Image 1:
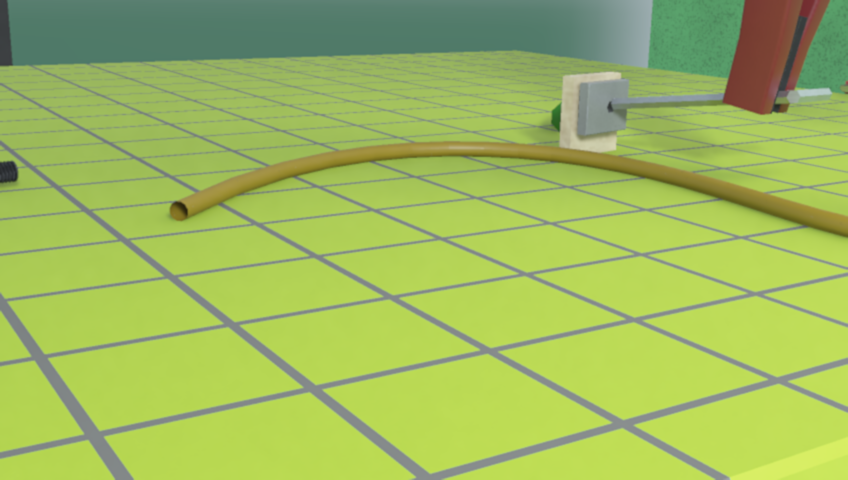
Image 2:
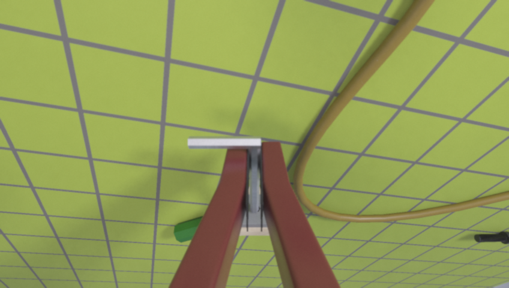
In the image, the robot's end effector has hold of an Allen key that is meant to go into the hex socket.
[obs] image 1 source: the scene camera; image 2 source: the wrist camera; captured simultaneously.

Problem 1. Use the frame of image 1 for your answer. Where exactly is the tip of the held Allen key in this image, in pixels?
[613, 103]
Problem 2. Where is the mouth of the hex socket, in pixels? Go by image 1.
[611, 106]
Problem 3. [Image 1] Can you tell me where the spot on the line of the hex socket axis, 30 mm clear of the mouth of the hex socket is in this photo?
[668, 114]
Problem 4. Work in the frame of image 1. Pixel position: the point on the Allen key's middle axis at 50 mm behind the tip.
[718, 99]
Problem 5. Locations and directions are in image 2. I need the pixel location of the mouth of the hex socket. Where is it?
[256, 208]
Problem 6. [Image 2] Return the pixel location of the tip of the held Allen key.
[254, 209]
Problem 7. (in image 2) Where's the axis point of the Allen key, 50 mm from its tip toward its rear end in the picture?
[254, 176]
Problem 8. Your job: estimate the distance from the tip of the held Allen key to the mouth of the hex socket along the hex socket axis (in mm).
0.5 mm
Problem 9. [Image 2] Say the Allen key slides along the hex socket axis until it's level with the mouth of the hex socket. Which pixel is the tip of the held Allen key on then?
[254, 210]
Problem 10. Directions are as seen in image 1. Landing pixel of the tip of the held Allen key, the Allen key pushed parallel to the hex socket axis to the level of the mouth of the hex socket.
[612, 103]
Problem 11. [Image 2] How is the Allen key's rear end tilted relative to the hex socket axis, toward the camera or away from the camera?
toward
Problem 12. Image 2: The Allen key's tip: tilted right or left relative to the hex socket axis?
right
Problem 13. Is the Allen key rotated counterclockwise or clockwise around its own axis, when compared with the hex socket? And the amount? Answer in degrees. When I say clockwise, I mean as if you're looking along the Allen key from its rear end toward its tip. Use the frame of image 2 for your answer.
Can't tell exactly from this view: probably between 14 degrees clockwise and 15 degrees counterclockwise. I'd look again from closer, or from another side.
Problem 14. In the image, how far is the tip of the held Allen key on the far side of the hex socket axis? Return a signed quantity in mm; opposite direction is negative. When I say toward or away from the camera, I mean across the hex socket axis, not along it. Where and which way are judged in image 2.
-1.6
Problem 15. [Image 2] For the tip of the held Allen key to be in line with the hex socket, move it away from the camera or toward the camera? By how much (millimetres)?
away, 1.6 mm
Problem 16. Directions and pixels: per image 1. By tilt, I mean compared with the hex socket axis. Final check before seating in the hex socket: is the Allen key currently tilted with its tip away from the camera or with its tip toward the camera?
It is tilted with its tip 4° toward the camera.
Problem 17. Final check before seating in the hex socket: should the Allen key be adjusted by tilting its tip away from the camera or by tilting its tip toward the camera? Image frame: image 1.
It should be adjusted by tilting its tip 4° away from the camera.
